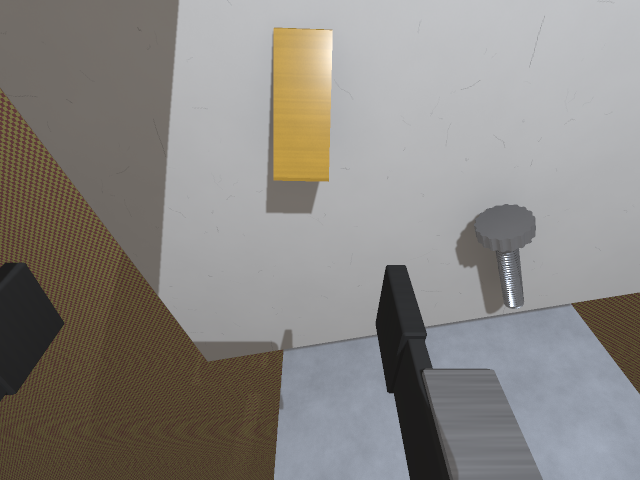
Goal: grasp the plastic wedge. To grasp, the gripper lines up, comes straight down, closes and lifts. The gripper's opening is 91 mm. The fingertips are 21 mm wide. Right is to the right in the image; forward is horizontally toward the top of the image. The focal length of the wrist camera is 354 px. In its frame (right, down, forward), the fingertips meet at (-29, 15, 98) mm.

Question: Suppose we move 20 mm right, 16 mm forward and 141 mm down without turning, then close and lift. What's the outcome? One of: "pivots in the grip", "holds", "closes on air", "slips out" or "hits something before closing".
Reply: holds

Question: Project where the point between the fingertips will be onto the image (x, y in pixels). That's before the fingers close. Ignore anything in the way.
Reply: (300, 91)
